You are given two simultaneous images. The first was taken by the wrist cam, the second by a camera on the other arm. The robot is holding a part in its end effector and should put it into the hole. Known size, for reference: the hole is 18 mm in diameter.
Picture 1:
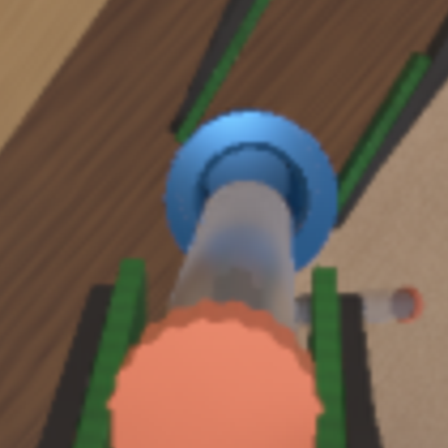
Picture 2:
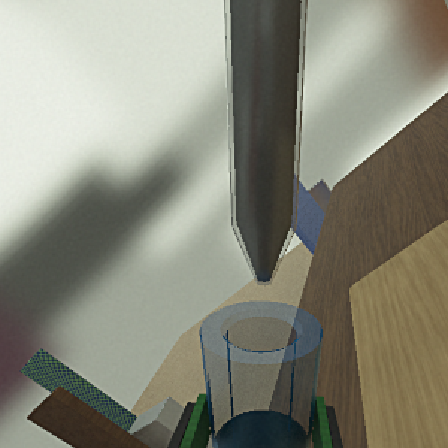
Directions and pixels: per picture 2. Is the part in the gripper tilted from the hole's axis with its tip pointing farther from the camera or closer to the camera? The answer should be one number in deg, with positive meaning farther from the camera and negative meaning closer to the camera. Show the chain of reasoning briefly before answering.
If it were straight, the part would be seen about 66° from end-on
It's seen about 72° from end-on
Its rear end leans 72 - 66 = 6° farther from the camera, so its tip points closer to the camera
Answer: -6
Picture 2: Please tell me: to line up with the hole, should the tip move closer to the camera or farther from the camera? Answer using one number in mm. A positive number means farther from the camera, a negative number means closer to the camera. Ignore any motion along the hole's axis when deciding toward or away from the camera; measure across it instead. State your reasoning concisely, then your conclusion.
Tip at (263, 283), hole at (261, 328)
Gap along the axis ≈ 12.0 mm
Pushed straight in, it lands at (263, 326)
Its miss has a component of 1.6 px farther from the camera
Scale that way ≈ 1.98 px/mm
Offset = 1.6 / 1.98 = 0.8 mm
Answer: -0.8
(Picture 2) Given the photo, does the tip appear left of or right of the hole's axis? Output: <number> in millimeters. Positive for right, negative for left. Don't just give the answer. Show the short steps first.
Tip at (263, 283), hole at (261, 328)
Gap along the axis ≈ 12.0 mm
Pushed straight in, it lands at (263, 326)
Its miss has a component of 2.0 px right
Scale that way ≈ 3.9 px/mm
Offset = 2.0 / 3.9 = 0.5 mm
Answer: 0.5
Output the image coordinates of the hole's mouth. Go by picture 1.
(251, 199)
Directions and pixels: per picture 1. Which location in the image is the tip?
(248, 209)
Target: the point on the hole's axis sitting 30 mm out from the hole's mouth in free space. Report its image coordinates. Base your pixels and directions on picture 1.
(256, 219)
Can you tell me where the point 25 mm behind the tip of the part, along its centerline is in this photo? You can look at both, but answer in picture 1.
(243, 243)
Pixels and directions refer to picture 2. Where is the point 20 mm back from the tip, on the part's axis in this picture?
(264, 191)
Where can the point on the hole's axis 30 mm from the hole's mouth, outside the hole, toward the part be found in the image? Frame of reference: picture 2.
(261, 204)
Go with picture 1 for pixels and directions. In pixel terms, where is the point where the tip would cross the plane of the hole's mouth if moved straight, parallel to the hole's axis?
(247, 202)
